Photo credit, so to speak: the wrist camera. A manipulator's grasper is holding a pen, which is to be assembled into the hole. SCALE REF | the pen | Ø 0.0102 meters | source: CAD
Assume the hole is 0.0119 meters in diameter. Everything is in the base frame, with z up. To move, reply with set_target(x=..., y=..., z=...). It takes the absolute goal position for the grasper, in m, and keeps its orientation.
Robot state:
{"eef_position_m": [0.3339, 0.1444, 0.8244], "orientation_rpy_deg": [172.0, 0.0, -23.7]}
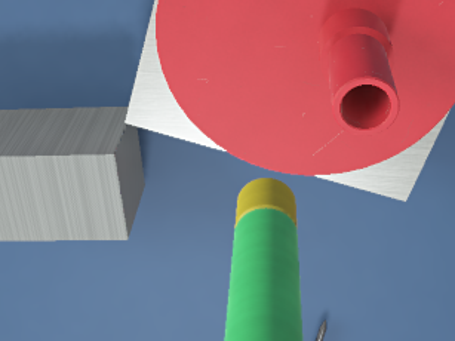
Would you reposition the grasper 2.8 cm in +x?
set_target(x=0.3619, y=0.1444, z=0.8244)

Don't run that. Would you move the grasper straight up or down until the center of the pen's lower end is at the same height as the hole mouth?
set_target(x=0.3339, y=0.1444, z=0.7734)

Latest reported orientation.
[172.0, 0.0, -23.7]
